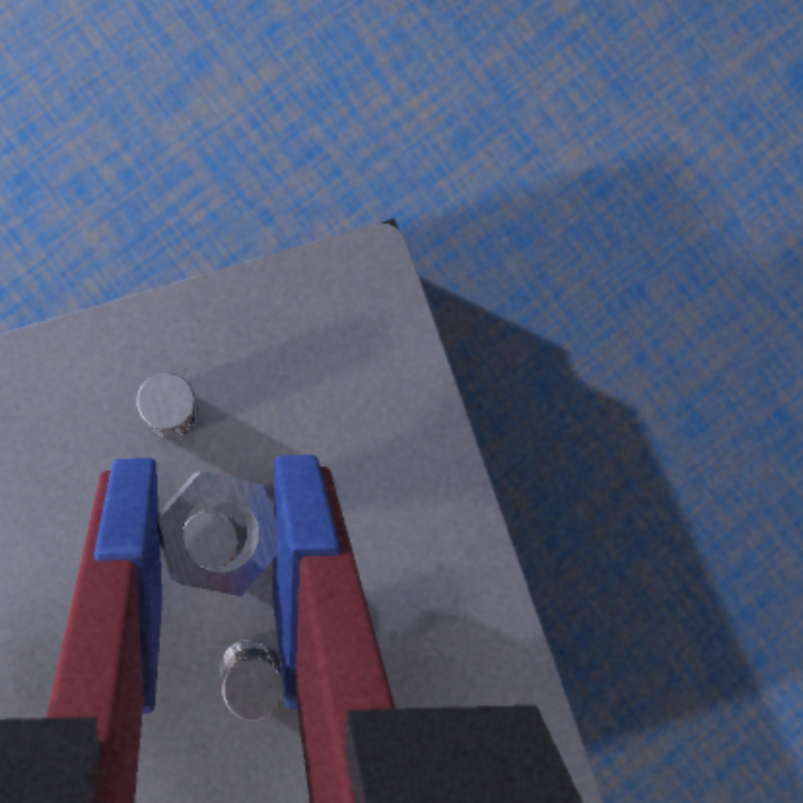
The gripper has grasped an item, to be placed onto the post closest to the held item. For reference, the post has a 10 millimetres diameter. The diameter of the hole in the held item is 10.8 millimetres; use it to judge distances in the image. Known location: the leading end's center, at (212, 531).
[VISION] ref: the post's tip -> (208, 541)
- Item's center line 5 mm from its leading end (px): (217, 532)
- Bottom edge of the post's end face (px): (208, 571)
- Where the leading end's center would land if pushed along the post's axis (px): (212, 529)

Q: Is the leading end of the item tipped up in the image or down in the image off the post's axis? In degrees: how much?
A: 0°

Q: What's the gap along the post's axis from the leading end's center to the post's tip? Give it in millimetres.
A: Hard to tell from nearly end-on: about 0 to 13 mm. A side view would help.
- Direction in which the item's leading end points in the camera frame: [-0.18, 0.15, 0.97]

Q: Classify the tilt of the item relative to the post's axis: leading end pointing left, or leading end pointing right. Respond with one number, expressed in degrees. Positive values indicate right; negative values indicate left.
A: -9

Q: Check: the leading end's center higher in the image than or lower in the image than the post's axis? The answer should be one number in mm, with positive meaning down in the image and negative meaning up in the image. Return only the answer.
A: -2

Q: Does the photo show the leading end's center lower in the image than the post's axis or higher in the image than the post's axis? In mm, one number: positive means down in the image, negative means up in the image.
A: -2
